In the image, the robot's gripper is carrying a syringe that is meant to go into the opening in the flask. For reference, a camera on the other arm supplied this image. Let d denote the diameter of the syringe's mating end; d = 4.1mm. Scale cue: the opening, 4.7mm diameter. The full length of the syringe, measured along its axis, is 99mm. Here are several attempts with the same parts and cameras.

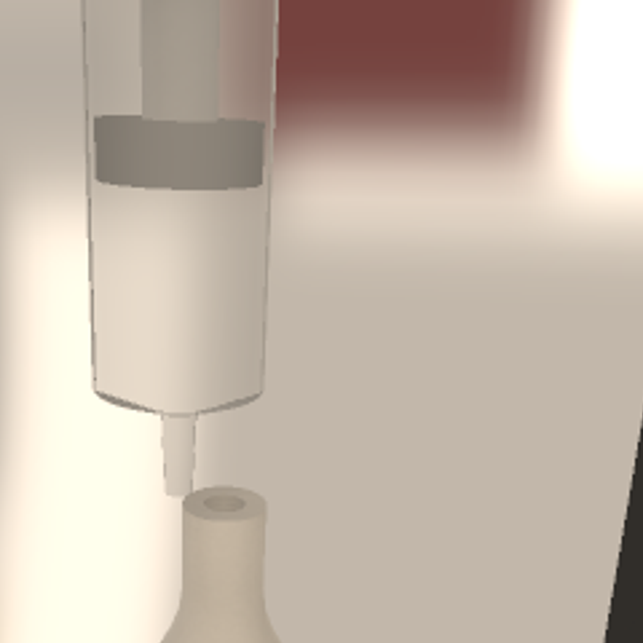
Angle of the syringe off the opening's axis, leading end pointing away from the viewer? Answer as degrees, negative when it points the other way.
0
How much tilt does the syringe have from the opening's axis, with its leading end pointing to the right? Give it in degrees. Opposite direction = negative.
0
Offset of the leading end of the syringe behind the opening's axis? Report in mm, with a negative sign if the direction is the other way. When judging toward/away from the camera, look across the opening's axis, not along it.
2.8

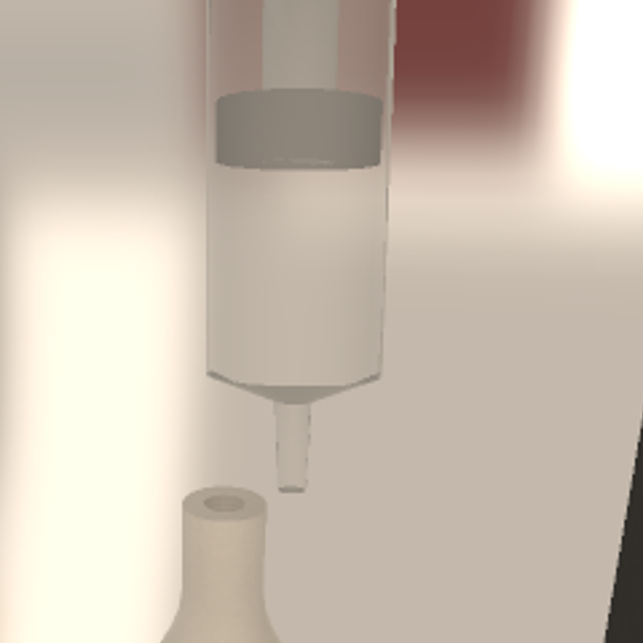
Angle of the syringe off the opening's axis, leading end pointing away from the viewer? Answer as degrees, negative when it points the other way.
-10
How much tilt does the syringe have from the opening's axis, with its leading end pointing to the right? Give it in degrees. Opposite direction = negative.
1
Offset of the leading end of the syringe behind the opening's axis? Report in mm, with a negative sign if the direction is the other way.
-1.7

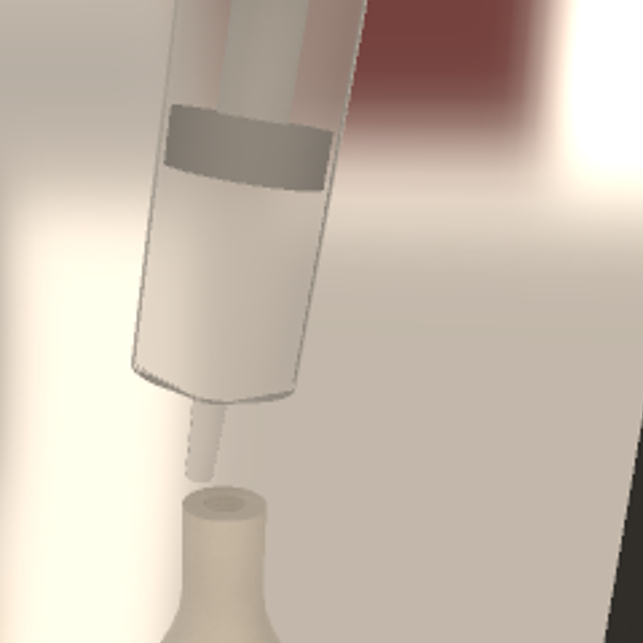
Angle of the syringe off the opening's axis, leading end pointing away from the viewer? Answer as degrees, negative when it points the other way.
0
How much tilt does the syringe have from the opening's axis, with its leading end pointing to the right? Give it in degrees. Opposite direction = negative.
-7
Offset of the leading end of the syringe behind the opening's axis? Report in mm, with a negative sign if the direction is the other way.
5.8

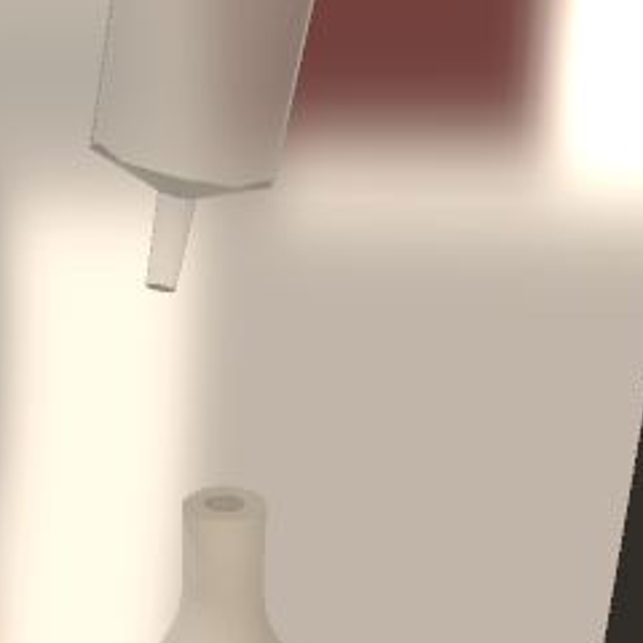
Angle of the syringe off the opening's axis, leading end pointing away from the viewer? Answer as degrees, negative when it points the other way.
2
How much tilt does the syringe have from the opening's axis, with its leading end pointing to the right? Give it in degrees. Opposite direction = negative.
-10
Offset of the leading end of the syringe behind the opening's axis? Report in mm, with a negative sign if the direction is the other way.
2.6

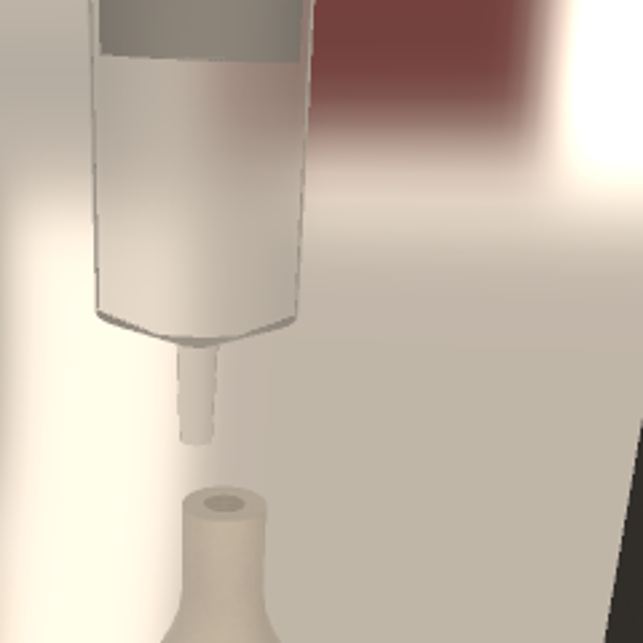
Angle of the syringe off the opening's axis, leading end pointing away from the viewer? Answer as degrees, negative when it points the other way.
0
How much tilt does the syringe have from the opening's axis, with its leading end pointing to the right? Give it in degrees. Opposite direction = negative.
0
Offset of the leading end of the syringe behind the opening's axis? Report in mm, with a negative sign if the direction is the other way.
-10.4

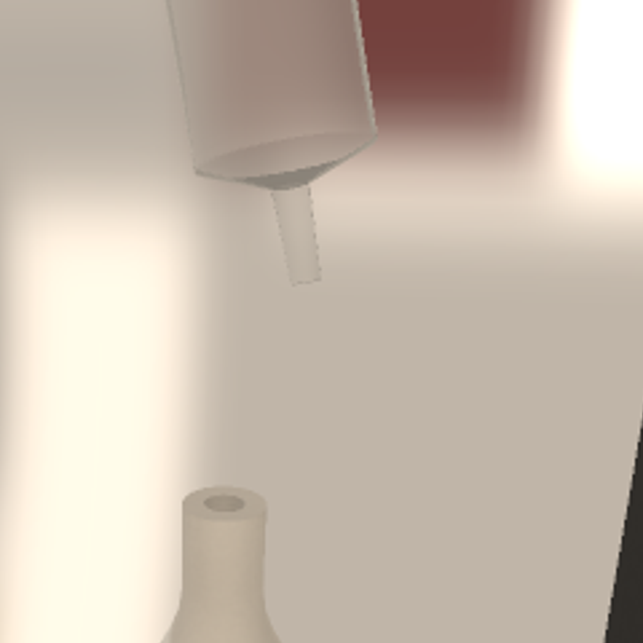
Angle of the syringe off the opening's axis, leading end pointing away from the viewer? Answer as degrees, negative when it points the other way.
-14
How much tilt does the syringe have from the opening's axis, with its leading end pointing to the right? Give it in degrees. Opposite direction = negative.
12
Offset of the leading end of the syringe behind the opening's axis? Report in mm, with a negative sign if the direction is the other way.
0.4

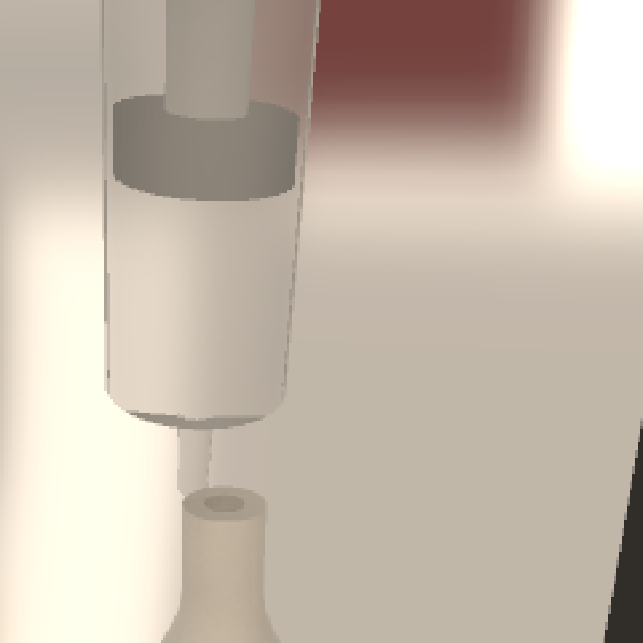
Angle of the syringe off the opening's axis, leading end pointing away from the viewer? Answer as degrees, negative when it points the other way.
8
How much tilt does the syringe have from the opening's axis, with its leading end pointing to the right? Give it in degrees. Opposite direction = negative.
-1
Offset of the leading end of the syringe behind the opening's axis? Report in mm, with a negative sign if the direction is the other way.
-0.1

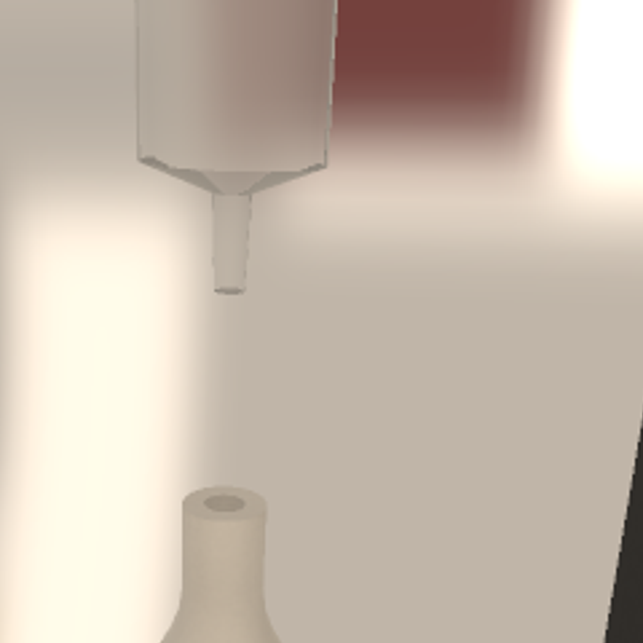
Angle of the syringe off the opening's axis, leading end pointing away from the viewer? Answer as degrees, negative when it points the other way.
0
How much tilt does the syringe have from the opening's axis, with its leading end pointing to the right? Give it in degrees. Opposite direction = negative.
0
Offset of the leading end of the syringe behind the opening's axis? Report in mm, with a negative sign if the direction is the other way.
0.0
